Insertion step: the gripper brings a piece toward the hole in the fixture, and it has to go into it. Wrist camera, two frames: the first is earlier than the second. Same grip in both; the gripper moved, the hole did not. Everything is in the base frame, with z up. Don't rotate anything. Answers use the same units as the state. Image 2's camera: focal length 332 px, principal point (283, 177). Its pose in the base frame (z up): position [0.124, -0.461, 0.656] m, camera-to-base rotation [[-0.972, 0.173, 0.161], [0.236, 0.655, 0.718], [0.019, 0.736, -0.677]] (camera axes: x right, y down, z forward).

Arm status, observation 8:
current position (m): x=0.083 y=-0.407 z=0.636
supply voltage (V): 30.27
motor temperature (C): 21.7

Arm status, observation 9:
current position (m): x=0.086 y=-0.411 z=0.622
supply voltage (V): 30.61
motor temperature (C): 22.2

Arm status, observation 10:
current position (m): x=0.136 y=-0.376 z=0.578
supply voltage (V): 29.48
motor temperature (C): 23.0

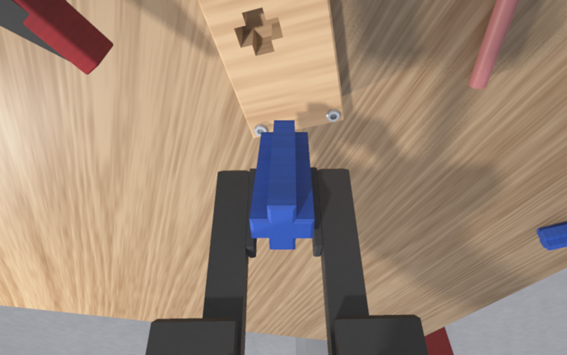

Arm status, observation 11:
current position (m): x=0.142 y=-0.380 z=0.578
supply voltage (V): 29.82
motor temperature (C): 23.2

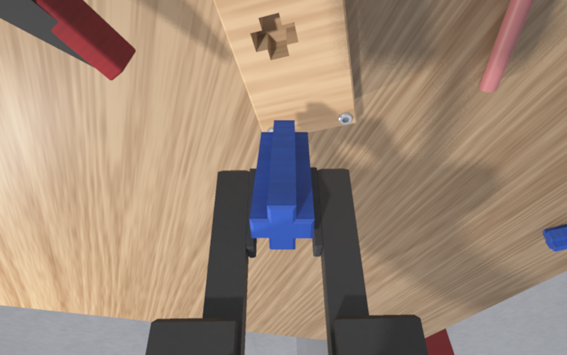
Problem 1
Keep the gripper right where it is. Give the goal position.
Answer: x=0.142 y=-0.380 z=0.578

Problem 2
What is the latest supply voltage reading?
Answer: 29.82 V

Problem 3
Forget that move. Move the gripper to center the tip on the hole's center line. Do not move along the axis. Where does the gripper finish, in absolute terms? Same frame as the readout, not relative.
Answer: x=0.140 y=-0.403 z=0.578
